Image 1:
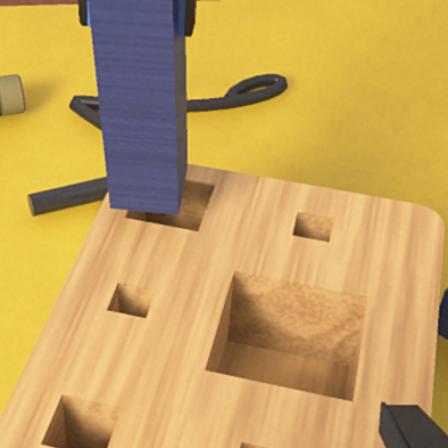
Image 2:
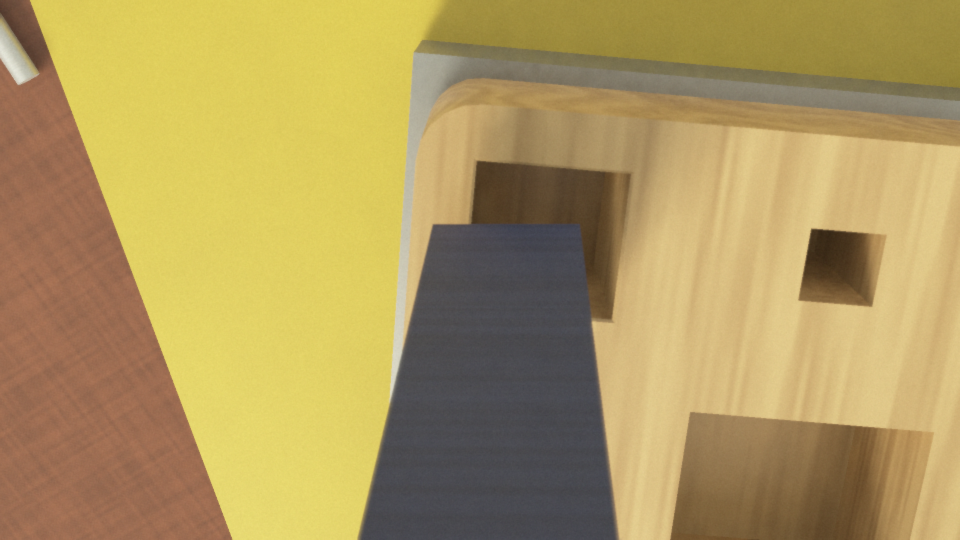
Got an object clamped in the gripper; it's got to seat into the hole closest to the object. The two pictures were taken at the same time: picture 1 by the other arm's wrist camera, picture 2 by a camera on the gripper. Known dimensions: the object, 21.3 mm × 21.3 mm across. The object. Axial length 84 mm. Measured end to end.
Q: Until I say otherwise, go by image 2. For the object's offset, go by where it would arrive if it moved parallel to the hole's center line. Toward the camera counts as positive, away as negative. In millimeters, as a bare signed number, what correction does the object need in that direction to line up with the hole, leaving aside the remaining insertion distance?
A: 4.4
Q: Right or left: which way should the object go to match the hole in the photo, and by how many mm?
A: Right, 6.8 mm
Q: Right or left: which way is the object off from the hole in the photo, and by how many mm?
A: Left, 6.8 mm
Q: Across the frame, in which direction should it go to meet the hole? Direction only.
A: right
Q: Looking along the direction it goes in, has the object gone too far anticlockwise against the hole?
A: Yes
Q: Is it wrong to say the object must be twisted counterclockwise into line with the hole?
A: Yes
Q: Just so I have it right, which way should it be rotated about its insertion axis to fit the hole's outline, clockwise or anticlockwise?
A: Clockwise
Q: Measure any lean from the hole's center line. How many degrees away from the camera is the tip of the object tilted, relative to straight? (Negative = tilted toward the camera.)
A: -5°
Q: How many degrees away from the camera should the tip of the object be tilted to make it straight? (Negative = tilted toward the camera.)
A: 5°
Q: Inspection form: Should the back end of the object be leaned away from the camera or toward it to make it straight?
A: The back end should be leaned 5° toward the camera.
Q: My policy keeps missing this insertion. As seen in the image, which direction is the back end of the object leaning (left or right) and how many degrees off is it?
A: Left, 3 degrees
